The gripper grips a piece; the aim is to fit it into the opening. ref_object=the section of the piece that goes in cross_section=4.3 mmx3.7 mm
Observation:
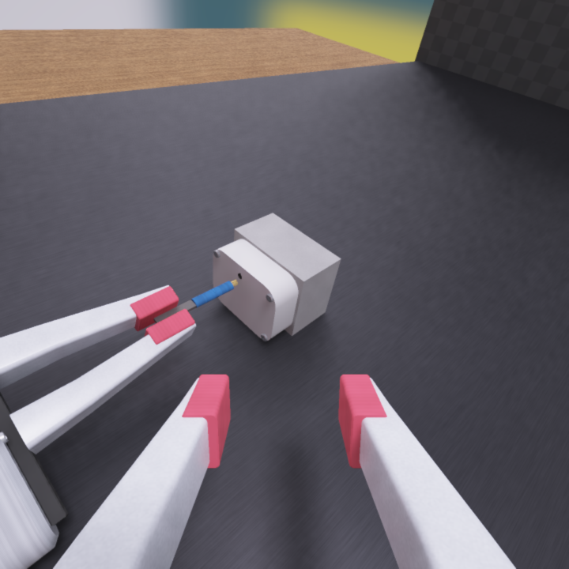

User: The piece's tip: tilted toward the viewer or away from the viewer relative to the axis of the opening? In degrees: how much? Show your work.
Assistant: If it were straight, the piece would be seen about 61° from end-on
It's seen about 62° from end-on
Its rear end leans 62 - 61 = 1° away from the viewer, so its tip points toward the viewer
Answer: 1° toward

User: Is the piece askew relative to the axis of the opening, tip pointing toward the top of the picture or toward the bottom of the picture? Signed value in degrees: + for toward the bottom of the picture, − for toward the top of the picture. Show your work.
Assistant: Tip at (236, 282)
50 mm back along its center line: (168, 316)
If it were straight, that would be at (170, 317)
The difference has a component of 1.8 px toward the top of the picture
At about 1.7 px/mm, that's 1.8 / 1.7 = 1.1 mm
Its rear end leans asin(1.1 / 50) = 1° that way, so its tip points toward the bottom of the picture
Answer: 1

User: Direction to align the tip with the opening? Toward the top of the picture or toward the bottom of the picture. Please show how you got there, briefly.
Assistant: Tip at (236, 282), opening at (239, 276)
Gap along the axis ≈ 2.8 mm
Pushed straight in, it lands at (239, 280)
Its miss has a component of 3.7 px toward the bottom of the picture
Scale that way ≈ 1.5 px/mm
Offset = 3.7 / 1.5 = 2.5 mm
Answer: Up

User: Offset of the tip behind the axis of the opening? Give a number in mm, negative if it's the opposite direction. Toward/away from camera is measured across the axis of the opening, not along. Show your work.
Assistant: Tip at (236, 282), opening at (239, 276)
Gap along the axis ≈ 2.8 mm
Pushed straight in, it lands at (239, 280)
Its miss has a component of 2.5 px away from the viewer
Scale that way ≈ 0.74 px/mm
Offset = 2.5 / 0.74 = 3.4 mm
Answer: 3.4
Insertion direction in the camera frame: [0.70, -0.42, 0.58]
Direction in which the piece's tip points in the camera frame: [0.72, -0.40, 0.56]
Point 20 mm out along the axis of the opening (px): (215, 289)
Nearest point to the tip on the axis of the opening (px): (236, 278)
